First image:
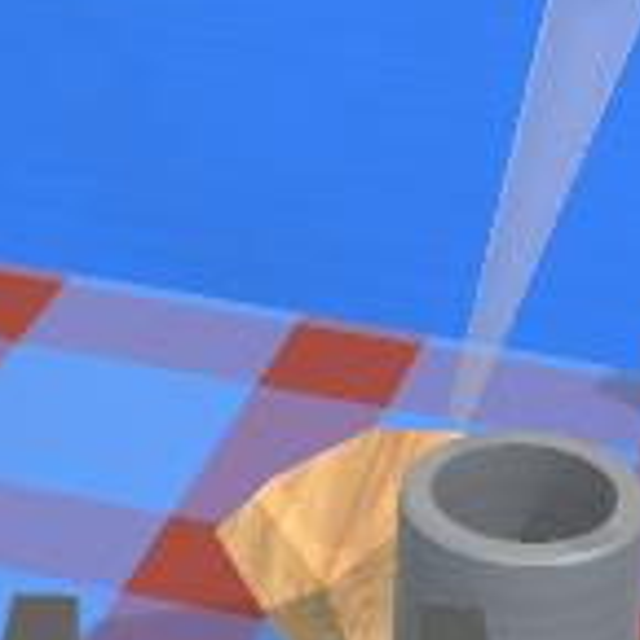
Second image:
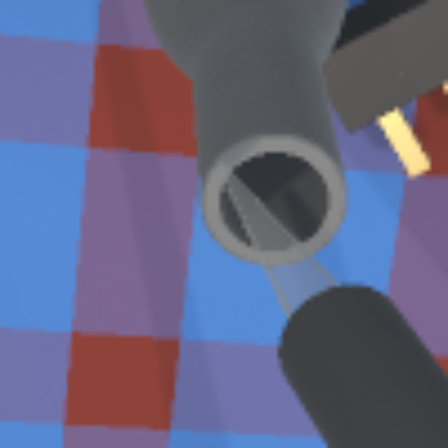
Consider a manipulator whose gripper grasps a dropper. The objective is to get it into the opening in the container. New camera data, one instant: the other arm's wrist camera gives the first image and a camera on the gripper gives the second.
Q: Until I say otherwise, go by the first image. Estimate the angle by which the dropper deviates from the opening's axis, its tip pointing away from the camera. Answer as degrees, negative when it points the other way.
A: 1
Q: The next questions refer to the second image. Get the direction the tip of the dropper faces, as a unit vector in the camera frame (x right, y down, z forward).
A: [-0.40, -0.41, 0.82]
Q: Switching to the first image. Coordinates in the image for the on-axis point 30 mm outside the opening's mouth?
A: x=551, y=92
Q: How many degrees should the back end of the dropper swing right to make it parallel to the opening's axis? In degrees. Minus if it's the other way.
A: -13
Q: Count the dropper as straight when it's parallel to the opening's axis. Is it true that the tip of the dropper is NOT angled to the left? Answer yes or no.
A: no
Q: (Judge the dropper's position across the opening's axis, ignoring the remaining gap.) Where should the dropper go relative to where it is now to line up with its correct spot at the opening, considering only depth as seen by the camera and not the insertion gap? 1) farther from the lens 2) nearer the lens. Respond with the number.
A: 2
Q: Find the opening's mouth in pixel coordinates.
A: x=524, y=491
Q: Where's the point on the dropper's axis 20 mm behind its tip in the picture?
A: x=540, y=170
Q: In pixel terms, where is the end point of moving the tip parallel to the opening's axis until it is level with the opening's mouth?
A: x=456, y=450
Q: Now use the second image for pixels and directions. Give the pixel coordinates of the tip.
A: x=229, y=178
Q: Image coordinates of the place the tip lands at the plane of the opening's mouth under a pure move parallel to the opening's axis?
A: x=228, y=168
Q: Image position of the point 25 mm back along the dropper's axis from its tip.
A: x=293, y=272
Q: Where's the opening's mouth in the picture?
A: x=274, y=202
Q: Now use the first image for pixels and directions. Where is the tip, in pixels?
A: x=458, y=417
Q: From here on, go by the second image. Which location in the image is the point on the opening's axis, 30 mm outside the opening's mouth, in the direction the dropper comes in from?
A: x=291, y=325
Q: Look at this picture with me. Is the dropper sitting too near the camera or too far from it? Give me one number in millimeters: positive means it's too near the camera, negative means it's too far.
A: +5 mm
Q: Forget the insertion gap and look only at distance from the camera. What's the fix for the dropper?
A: Move it away from the camera.
